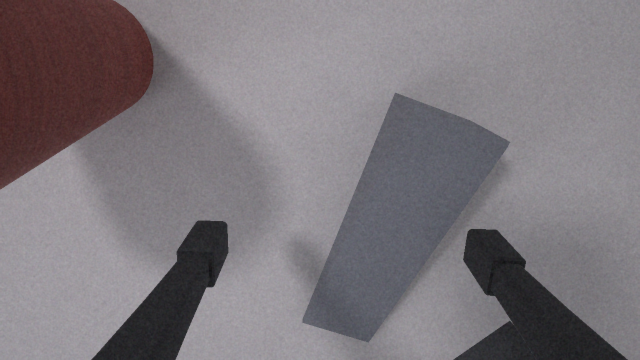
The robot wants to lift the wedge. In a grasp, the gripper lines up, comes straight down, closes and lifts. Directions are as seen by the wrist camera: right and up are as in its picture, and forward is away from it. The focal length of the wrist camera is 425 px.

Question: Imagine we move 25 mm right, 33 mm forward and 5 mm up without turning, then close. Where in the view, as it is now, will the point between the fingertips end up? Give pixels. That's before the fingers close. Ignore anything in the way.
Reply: (409, 213)

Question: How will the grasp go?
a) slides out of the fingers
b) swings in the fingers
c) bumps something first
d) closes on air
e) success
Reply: a
